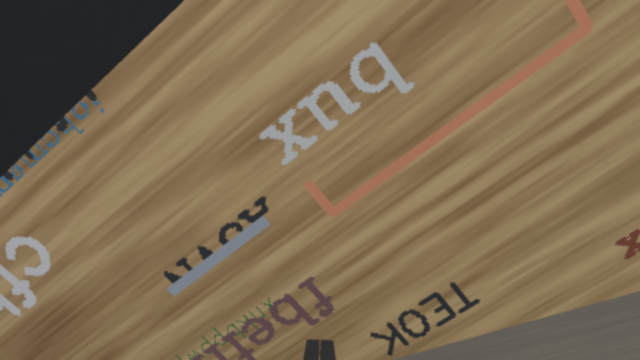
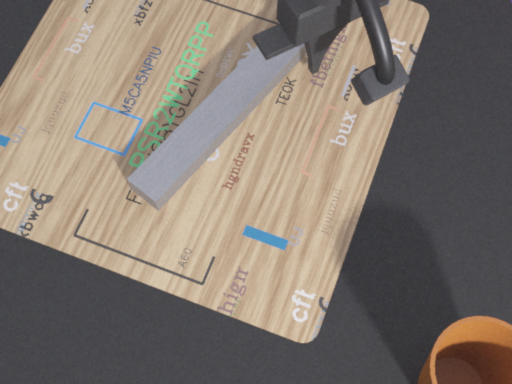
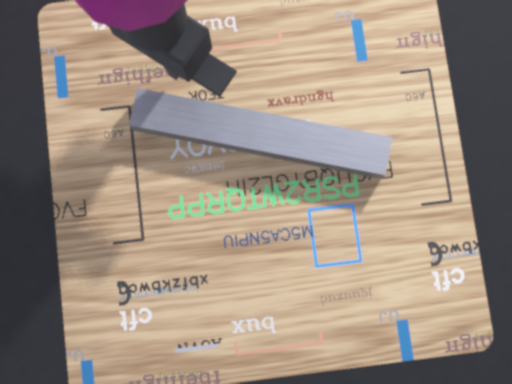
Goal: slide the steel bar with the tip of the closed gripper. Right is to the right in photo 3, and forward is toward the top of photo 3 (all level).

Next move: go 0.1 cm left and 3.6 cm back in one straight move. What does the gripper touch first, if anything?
The steel bar
